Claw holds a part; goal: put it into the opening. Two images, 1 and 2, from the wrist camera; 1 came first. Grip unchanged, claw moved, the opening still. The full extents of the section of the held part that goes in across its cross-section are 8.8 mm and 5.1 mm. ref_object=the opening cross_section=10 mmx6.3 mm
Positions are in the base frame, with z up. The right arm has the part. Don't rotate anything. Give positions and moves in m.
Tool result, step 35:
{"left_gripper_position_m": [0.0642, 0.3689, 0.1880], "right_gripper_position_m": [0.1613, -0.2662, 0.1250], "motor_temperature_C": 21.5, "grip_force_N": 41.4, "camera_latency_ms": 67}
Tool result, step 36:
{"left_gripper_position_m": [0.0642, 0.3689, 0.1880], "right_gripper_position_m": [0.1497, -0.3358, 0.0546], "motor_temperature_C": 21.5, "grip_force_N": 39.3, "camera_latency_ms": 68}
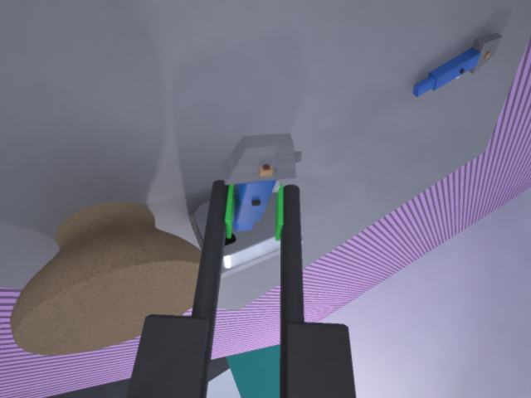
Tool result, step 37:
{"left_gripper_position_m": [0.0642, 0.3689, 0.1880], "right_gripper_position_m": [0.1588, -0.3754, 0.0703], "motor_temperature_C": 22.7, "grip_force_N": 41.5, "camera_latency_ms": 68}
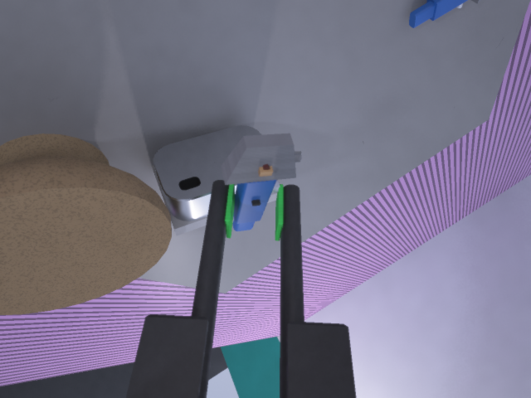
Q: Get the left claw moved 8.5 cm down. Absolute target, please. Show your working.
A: Now at [0.0642, 0.3689, 0.1880]
Move by [0.0000, 0.0000, -0.0850]
x: 0.0642 + 0.0000 = 0.0642
y: 0.3689 + 0.0000 = 0.3689
z: 0.1880 - 0.0850 = 0.1030
So: [0.0642, 0.3689, 0.1030]
